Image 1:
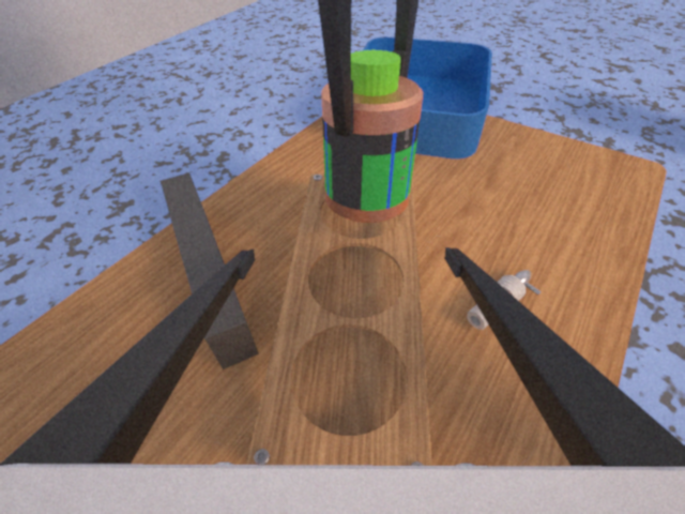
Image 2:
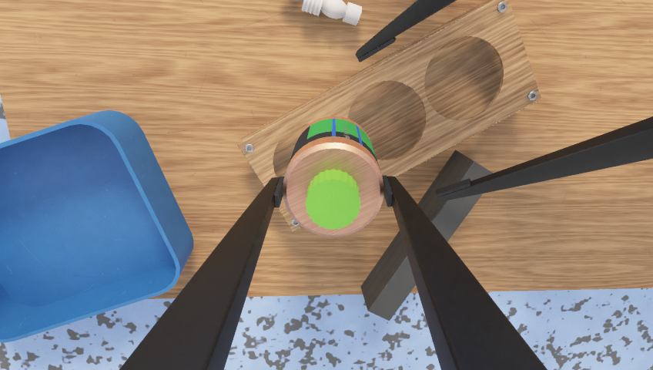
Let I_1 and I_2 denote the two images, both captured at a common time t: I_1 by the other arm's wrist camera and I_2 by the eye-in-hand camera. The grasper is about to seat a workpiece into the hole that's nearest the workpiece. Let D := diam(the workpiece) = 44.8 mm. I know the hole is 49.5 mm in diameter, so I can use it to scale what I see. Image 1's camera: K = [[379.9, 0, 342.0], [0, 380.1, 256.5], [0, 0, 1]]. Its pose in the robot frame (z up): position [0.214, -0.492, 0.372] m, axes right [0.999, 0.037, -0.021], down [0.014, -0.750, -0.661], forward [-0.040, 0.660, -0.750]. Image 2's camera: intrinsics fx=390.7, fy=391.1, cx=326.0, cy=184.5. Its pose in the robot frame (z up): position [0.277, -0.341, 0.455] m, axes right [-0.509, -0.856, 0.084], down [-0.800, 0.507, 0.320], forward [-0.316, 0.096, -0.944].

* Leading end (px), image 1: [366, 200]
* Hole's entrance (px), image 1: [360, 209]
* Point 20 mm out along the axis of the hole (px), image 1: [361, 183]
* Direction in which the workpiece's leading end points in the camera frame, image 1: [0.00, 0.74, 0.67]
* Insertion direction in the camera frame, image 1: [0.02, 0.66, 0.75]
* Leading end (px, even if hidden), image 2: [333, 154]
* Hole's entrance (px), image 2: [312, 162]
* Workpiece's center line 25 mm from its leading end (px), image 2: [333, 168]
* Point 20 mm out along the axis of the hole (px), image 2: [314, 171]
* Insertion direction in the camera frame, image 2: [-0.08, -0.32, 0.94]
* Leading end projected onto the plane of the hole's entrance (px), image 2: [330, 146]
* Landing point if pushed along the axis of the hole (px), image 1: [365, 226]
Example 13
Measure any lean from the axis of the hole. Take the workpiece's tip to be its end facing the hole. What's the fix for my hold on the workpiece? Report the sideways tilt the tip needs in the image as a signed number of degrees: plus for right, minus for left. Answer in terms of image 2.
-6°
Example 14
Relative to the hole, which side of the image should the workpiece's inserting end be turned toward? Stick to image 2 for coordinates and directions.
Left
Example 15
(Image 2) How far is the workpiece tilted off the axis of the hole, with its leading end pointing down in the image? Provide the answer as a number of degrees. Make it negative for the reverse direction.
-3
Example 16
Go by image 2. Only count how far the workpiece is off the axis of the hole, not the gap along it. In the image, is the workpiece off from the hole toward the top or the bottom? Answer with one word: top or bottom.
top
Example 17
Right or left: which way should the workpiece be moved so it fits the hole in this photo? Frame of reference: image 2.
left
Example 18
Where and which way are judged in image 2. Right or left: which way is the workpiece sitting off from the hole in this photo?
right
